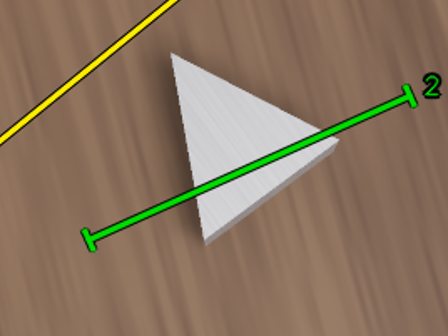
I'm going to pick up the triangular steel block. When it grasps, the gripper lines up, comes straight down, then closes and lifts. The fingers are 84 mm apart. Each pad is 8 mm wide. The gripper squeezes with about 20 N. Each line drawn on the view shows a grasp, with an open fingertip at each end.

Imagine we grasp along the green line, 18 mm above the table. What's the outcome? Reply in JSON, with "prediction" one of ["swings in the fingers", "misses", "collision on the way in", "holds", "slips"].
{"prediction": "holds"}
